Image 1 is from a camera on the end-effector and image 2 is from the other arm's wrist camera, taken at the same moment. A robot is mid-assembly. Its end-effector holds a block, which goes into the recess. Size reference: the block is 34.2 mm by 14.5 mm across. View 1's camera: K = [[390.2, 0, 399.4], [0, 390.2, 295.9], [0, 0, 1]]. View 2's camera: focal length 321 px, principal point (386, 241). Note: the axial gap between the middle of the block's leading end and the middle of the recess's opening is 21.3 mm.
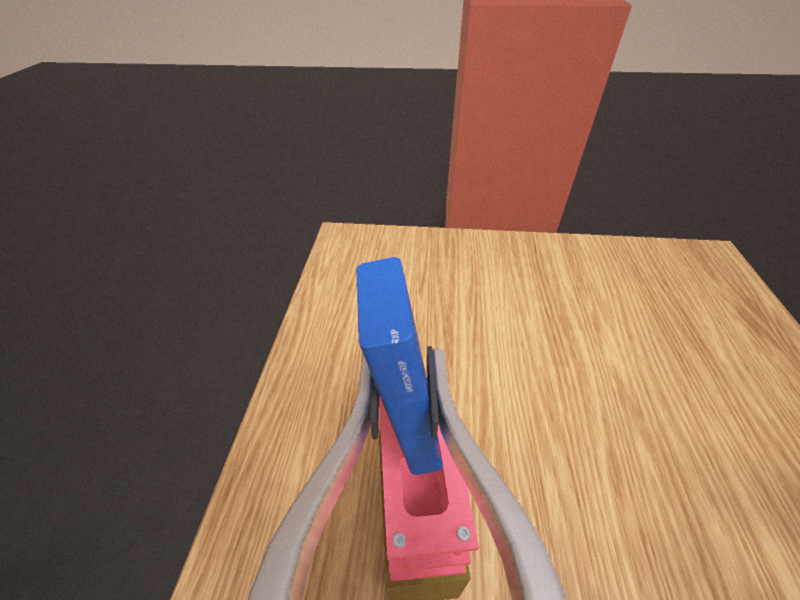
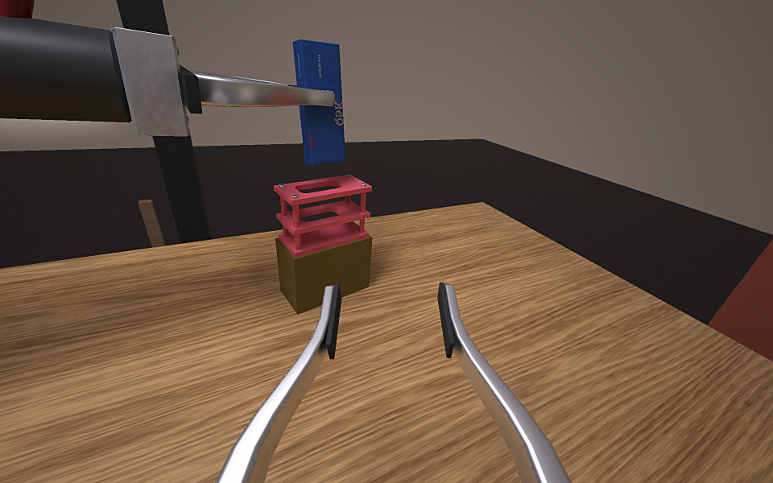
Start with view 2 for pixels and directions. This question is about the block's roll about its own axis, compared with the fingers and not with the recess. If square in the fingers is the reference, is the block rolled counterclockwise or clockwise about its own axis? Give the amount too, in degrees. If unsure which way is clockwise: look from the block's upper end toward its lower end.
6° counterclockwise
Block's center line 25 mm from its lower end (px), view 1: (413, 407)
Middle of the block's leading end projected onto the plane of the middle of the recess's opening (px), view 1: (420, 454)

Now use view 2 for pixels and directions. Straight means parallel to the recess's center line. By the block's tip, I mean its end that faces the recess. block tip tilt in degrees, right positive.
4
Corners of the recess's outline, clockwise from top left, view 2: (292, 186), (333, 180), (344, 187), (302, 194)
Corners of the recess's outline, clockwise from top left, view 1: (397, 430), (436, 427), (450, 513), (404, 518)

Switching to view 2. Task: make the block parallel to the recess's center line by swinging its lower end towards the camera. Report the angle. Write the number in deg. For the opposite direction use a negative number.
-8
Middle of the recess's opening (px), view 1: (422, 469)
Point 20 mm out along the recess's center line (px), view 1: (423, 451)
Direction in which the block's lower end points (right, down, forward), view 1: [0.17, 0.69, 0.70]

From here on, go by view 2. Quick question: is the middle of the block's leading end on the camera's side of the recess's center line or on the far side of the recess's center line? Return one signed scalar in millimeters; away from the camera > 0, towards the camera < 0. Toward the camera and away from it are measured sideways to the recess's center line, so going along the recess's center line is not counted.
3.1
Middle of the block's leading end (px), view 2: (325, 162)
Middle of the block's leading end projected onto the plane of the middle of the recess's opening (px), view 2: (325, 185)
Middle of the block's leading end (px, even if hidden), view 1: (421, 434)
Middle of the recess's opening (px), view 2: (318, 186)
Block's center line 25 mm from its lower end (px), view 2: (323, 132)

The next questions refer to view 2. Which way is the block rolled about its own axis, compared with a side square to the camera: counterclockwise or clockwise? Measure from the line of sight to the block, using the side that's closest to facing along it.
Counterclockwise

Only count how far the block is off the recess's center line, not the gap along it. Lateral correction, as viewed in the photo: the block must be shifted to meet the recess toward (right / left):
Left

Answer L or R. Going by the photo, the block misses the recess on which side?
R
